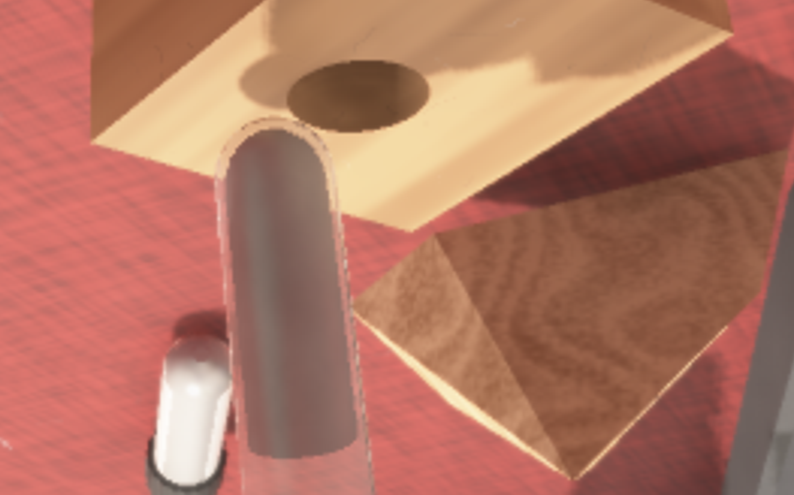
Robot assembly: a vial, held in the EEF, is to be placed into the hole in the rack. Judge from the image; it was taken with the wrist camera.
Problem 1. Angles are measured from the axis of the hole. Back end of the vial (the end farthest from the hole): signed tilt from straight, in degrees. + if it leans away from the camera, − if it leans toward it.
2.2°
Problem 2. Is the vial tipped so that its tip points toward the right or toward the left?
Its tip points toward the left.
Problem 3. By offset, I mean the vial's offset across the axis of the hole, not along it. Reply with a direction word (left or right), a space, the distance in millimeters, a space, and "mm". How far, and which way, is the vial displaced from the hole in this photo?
left 6.7 mm
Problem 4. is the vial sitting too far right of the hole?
no
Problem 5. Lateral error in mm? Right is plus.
-6.7 mm
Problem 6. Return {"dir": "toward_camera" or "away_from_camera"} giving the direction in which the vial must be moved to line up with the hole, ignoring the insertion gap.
{"dir": "away_from_camera"}
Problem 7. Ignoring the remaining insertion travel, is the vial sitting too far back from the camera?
No.
